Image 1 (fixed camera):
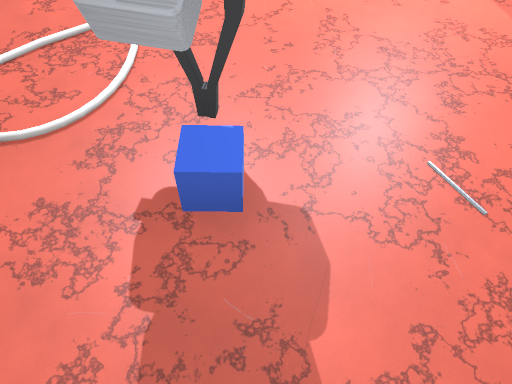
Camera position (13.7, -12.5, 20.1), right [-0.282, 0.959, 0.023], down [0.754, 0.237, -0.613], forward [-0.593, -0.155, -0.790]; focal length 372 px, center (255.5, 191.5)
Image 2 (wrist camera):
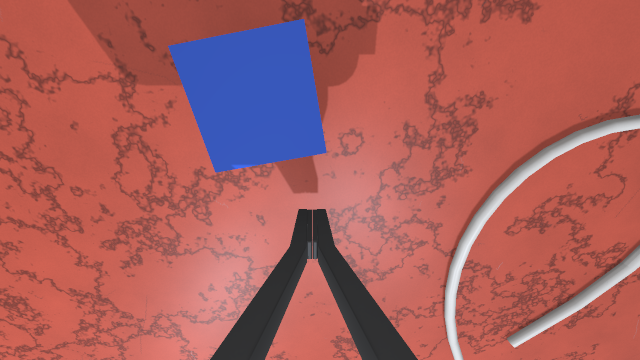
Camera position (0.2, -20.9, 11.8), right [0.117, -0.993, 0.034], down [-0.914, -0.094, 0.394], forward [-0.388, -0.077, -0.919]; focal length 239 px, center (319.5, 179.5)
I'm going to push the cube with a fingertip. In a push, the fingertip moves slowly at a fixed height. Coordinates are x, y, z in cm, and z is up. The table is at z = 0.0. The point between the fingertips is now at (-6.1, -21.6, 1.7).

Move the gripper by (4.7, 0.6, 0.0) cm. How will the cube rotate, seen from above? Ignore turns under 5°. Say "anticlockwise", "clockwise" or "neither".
anticlockwise
